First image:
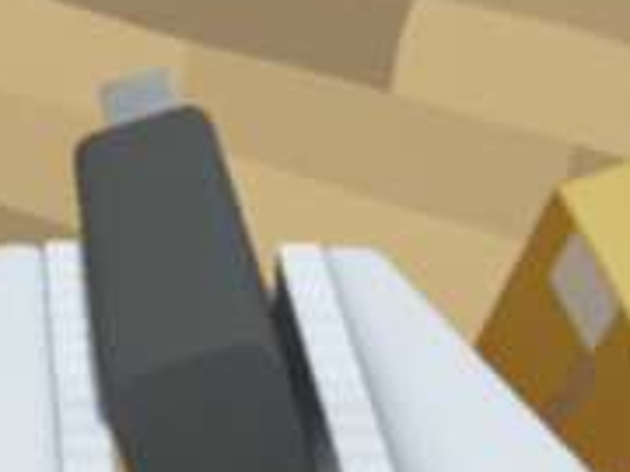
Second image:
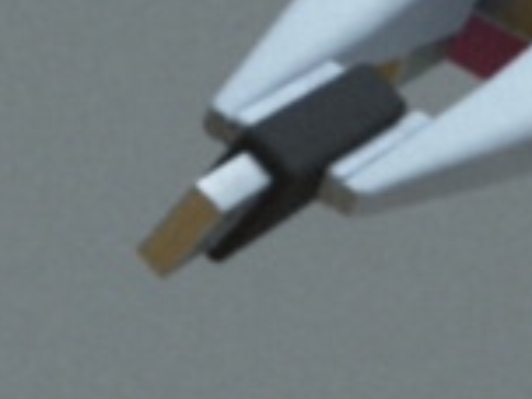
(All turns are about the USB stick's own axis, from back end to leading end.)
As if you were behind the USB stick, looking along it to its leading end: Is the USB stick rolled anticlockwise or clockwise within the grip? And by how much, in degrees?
Anticlockwise, 19°
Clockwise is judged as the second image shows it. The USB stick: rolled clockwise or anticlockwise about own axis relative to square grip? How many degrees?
Clockwise, 19°
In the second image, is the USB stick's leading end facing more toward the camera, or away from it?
Toward
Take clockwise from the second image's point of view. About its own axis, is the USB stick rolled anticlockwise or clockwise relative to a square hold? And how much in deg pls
Clockwise, 19°
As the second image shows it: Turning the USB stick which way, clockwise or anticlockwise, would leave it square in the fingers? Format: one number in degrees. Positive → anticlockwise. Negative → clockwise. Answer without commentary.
+19
